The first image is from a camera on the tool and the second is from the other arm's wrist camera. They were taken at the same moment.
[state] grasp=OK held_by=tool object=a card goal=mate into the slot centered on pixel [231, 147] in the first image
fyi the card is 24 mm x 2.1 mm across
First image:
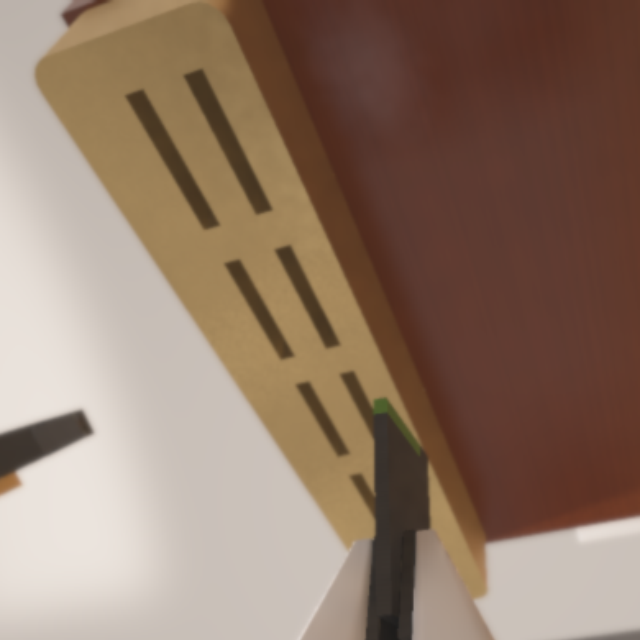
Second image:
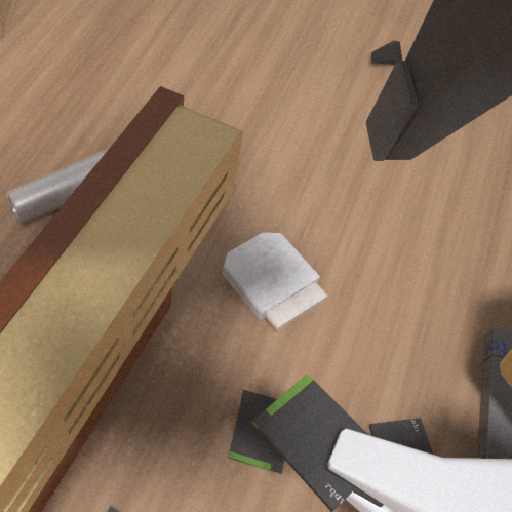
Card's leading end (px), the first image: (402, 429)
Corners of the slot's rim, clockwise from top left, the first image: (182, 75), (202, 68), (273, 210), (256, 215)
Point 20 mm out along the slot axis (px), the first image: (207, 205)
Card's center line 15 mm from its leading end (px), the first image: (405, 518)
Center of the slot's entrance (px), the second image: (206, 221)
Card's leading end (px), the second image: (280, 397)
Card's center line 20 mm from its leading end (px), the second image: (329, 449)
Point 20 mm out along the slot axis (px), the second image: (262, 248)
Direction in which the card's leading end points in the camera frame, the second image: [-0.62, -0.61, 0.50]
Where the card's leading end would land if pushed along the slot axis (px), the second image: (155, 329)
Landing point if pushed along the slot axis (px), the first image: (410, 272)
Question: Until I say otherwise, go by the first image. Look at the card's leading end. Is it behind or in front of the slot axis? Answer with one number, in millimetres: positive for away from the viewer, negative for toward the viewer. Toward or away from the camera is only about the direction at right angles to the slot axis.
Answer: 15
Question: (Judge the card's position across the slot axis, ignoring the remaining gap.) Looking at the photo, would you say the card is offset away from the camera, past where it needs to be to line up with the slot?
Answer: Yes
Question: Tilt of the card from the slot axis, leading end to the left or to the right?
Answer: Left
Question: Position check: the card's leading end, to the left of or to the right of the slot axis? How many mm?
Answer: Right, 36 mm
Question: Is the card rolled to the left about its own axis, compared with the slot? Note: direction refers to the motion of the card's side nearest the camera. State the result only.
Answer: No
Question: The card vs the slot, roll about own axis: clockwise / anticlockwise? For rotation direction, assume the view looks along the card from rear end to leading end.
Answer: Clockwise
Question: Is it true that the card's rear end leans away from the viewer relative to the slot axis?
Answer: Yes
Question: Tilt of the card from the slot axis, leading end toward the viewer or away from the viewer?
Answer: Toward
